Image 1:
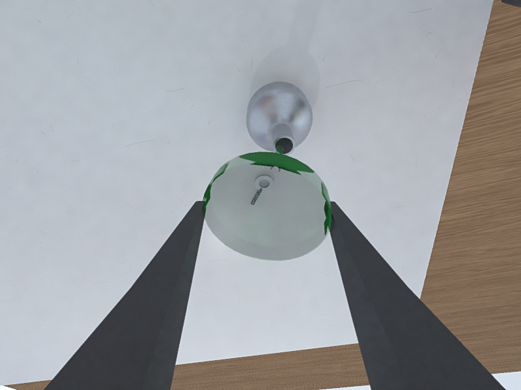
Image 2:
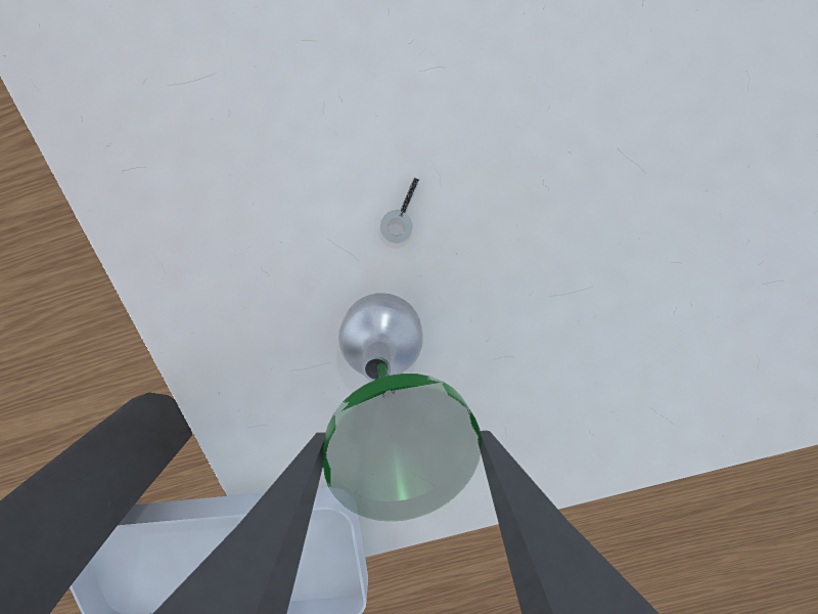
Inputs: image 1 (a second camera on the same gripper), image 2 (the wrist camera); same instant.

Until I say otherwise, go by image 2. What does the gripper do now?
Tilt the gripped funnel's tail end 9.8 degrees to the left, pivoting on its tip. Move the gripped funnel 3 mm to the left. Then push it straight in.
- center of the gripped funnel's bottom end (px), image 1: (279, 148)
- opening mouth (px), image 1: (284, 146)
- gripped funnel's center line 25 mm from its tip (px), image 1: (276, 164)
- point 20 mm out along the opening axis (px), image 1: (286, 159)
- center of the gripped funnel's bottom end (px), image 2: (381, 367)
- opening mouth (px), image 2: (376, 369)
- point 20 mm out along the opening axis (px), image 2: (374, 385)
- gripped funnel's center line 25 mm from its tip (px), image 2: (387, 388)
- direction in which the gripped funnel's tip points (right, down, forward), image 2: [-0.19, -0.30, 0.94]
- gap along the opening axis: 1 mm
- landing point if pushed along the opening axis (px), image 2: (381, 366)
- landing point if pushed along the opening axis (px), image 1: (279, 148)
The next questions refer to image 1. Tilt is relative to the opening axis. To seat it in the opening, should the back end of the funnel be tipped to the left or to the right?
right
